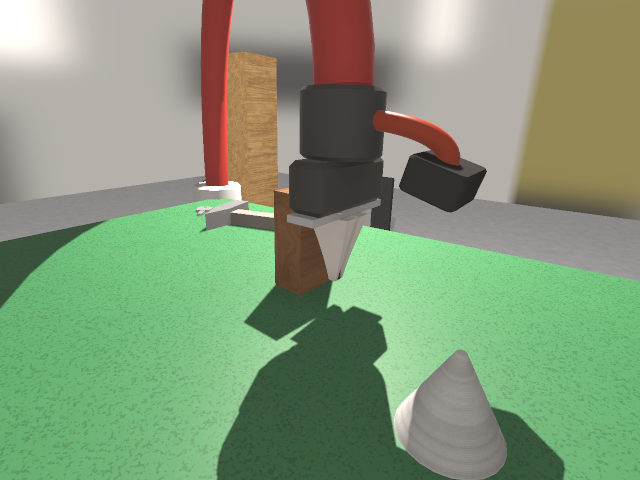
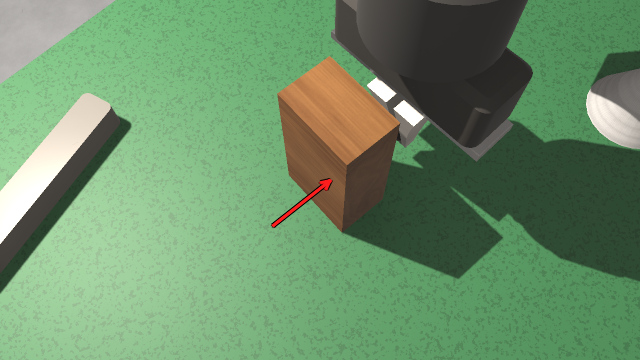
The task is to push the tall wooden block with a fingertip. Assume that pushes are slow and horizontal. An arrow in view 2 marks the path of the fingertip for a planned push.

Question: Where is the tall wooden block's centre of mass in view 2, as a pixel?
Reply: [336, 152]
